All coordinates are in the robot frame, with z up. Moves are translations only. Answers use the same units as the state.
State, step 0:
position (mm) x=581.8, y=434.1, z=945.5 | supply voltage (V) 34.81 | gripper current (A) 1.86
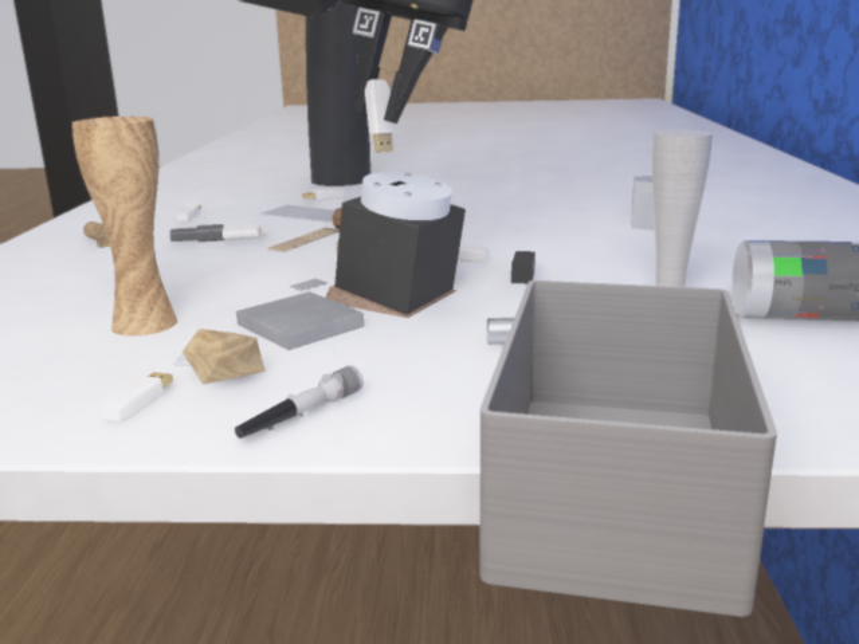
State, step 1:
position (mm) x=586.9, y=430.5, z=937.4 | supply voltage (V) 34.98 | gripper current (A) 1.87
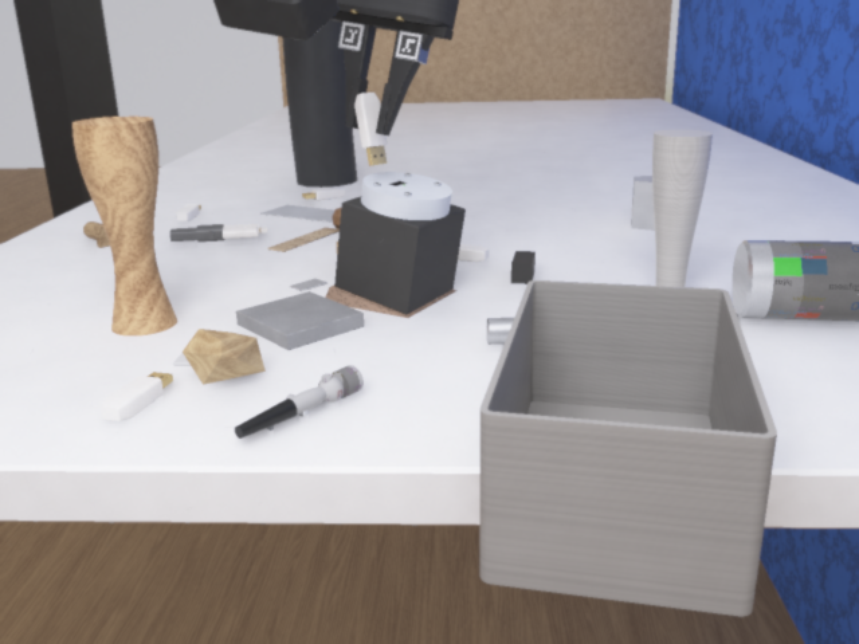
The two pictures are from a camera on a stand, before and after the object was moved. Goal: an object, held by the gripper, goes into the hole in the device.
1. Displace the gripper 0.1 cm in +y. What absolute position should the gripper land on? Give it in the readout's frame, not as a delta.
x=586.9, y=431.5, z=937.4
